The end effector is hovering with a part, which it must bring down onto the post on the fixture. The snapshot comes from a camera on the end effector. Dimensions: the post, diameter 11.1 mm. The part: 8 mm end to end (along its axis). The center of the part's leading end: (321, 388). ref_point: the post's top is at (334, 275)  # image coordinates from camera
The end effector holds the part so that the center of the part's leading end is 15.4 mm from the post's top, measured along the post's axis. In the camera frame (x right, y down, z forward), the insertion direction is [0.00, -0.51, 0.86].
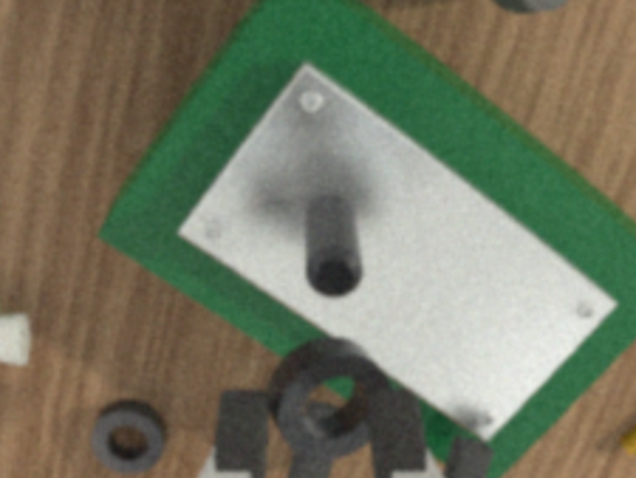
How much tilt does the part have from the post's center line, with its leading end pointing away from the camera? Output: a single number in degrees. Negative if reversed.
-2
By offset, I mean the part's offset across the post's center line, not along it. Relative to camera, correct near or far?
Near
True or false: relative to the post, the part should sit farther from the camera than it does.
False
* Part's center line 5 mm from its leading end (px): (331, 401)
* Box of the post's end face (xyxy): [315, 258, 353, 293]
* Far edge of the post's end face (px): (335, 292)
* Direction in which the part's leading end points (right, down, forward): [-0.33, -0.49, 0.80]
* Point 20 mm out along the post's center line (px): (337, 321)
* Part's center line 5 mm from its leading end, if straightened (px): (321, 402)
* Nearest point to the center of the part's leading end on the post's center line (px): (337, 309)
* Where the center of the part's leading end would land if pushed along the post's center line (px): (320, 350)
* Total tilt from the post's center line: 19°
